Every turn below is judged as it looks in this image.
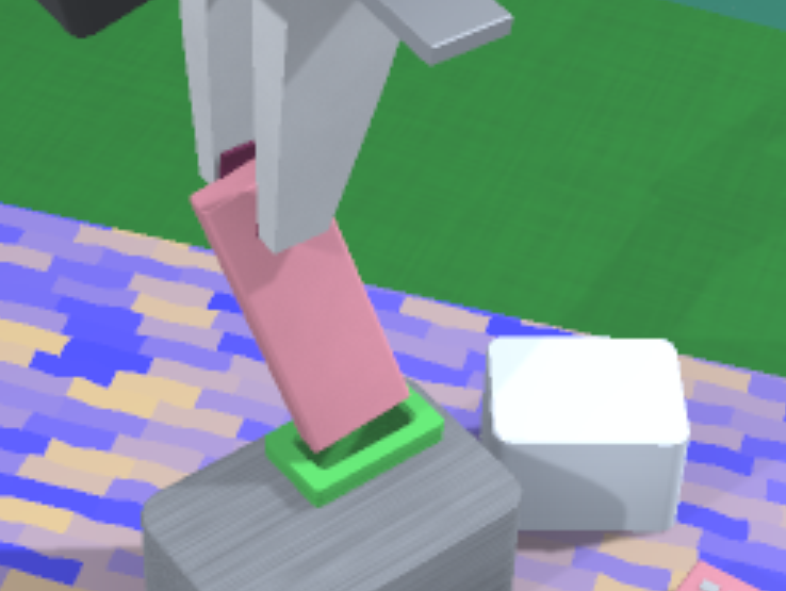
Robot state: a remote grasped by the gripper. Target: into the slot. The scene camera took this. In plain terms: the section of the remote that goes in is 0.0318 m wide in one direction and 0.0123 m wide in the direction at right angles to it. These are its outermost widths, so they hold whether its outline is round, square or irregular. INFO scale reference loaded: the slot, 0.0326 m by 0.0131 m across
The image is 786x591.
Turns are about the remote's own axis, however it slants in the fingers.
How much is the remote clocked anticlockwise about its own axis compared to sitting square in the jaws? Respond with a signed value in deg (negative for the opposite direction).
-6
